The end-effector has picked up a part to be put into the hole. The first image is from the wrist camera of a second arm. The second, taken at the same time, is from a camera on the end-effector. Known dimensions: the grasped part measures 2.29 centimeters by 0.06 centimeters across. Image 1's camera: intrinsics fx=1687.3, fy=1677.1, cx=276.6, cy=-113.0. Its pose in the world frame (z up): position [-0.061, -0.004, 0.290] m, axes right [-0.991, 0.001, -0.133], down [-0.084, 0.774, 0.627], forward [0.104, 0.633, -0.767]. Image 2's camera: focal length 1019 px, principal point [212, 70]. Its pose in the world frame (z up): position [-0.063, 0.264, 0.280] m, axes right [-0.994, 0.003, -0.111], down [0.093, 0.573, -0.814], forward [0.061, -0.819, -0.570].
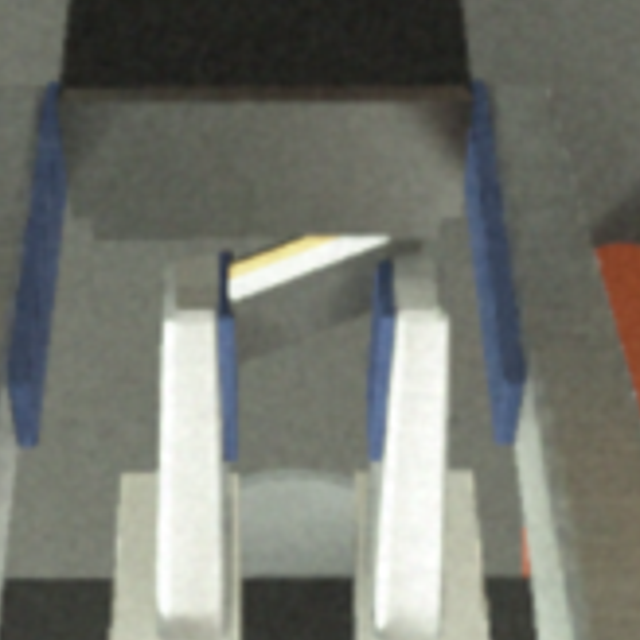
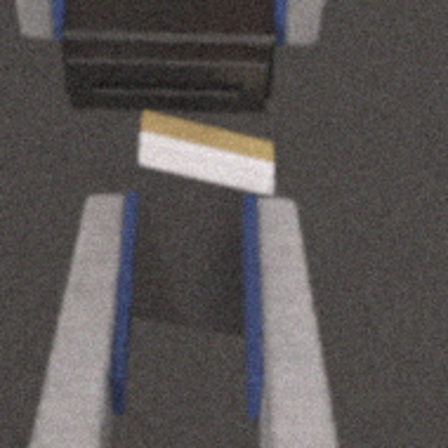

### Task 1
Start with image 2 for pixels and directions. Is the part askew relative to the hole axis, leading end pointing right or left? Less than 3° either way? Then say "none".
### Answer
none
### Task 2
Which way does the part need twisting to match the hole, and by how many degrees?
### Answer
Counterclockwise, 22°
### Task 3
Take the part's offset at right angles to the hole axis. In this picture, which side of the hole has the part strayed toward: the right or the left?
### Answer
It has strayed toward the right.
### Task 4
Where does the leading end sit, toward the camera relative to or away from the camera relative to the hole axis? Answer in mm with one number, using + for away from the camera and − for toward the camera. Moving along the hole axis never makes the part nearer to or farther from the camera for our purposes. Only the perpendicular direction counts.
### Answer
2
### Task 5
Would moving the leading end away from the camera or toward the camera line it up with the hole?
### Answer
Toward
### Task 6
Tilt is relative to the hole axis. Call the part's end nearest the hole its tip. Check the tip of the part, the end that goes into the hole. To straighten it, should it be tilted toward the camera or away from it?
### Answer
Away from it
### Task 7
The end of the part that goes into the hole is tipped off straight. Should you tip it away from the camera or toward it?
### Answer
away
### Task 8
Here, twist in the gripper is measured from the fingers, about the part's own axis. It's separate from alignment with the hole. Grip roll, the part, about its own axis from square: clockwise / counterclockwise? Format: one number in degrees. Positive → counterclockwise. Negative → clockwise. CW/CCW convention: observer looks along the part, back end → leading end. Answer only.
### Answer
-22
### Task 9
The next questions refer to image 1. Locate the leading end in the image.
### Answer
[333, 225]
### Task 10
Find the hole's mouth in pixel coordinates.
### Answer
[265, 194]
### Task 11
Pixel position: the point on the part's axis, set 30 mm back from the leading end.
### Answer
[323, 317]
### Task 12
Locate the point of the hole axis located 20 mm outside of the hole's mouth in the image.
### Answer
[266, 305]
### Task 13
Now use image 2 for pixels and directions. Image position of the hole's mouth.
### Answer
[167, 88]
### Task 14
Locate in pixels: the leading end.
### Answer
[208, 128]
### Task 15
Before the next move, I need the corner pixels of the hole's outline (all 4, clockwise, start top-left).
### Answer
[95, 82], [239, 85], [239, 94], [95, 90]
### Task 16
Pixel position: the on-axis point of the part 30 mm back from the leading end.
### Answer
[204, 299]
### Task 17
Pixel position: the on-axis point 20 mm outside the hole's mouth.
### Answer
[162, 172]
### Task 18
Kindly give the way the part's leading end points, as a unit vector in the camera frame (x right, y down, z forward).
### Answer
[0.02, -0.80, 0.60]
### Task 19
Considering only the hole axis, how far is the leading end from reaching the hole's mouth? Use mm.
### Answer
8 mm
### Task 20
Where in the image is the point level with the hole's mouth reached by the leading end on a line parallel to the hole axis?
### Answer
[209, 97]
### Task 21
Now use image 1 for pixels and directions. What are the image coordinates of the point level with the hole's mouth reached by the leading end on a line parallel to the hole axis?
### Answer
[335, 180]
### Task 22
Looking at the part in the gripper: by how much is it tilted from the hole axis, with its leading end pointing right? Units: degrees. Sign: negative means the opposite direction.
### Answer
1
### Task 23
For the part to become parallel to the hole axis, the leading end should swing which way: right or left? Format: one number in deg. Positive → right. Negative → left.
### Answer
-1
